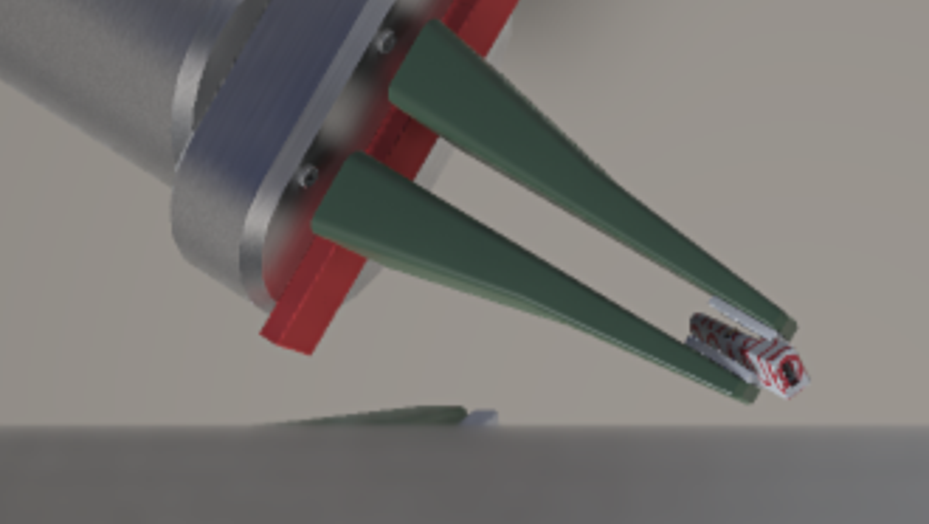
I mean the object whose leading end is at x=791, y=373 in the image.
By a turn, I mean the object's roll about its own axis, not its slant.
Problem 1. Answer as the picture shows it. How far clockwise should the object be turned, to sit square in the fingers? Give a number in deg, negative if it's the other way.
-27
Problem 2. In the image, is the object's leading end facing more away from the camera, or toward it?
toward
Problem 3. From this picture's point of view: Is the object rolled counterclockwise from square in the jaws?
no
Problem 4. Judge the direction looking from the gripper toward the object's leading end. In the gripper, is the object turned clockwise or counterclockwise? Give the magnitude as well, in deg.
27° counterclockwise
